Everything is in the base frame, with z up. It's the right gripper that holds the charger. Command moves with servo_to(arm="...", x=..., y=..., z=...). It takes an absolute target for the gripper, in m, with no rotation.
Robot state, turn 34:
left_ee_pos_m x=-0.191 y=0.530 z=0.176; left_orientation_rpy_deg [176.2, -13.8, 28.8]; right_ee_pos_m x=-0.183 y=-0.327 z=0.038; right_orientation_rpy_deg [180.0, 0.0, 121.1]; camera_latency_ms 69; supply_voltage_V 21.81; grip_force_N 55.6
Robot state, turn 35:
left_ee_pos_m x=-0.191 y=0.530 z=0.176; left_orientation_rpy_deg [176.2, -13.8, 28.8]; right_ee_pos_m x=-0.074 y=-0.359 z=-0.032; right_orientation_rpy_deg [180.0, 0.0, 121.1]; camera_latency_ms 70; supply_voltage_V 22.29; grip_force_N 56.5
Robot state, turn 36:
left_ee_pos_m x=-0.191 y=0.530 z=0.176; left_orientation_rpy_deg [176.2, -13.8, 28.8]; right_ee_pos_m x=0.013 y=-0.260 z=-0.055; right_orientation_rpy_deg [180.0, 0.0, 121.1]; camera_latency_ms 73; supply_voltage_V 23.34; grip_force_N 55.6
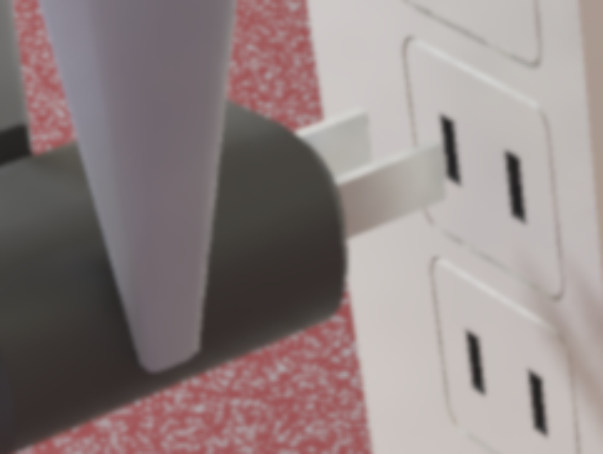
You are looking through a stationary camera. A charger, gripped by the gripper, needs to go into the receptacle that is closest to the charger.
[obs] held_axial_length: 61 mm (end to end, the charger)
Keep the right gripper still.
servo_to(arm="right", x=0.013, y=-0.260, z=-0.055)
